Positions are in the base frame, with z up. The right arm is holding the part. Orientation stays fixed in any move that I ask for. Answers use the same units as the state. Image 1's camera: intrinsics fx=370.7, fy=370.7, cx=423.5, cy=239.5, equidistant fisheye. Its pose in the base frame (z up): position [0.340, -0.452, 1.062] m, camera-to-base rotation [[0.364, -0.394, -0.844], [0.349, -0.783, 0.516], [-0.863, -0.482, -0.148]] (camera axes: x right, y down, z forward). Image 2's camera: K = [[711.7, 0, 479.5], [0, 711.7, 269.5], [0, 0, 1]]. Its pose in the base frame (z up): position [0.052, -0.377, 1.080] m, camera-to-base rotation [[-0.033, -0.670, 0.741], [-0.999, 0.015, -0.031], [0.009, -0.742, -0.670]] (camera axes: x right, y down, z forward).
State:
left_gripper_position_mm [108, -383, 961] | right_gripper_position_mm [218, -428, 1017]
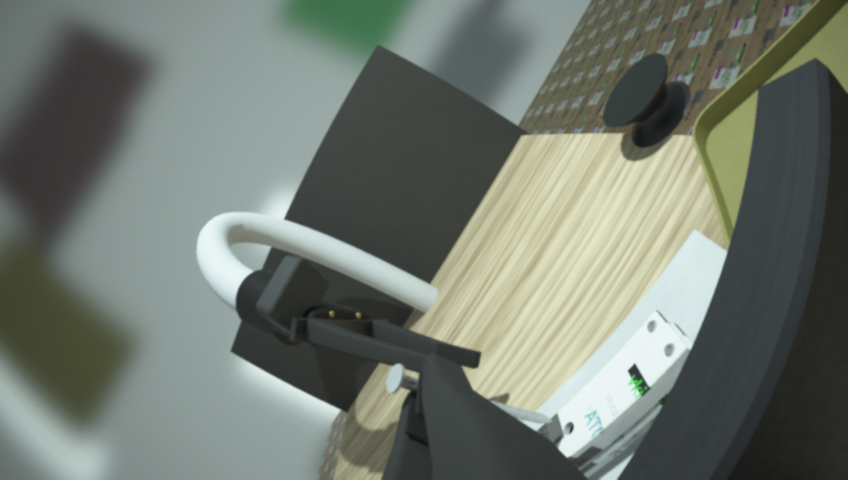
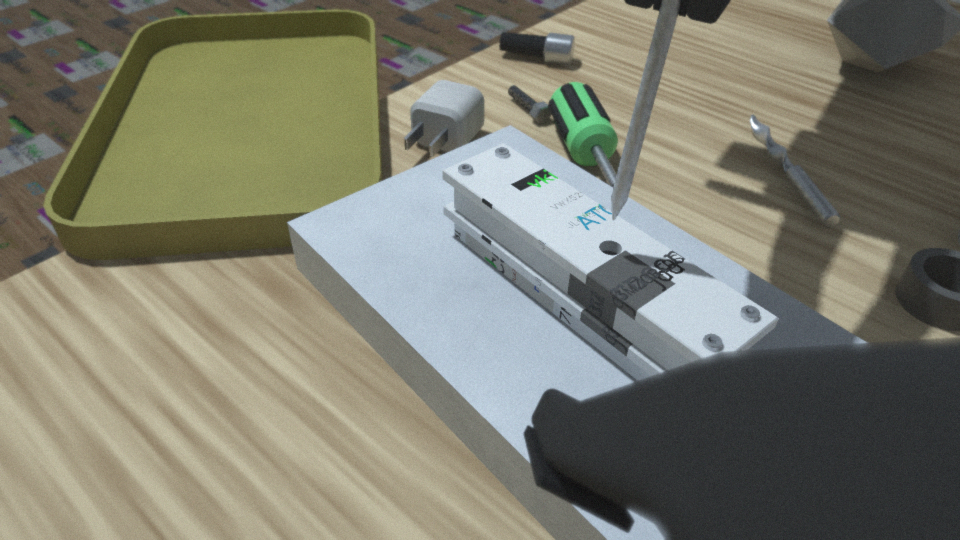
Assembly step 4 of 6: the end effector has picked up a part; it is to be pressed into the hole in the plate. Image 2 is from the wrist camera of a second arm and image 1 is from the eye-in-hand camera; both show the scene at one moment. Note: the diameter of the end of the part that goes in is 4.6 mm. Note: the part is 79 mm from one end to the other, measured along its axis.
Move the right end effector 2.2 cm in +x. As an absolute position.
[240, -428, 1017]
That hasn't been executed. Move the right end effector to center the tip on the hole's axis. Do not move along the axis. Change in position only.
[1, -1, 0]
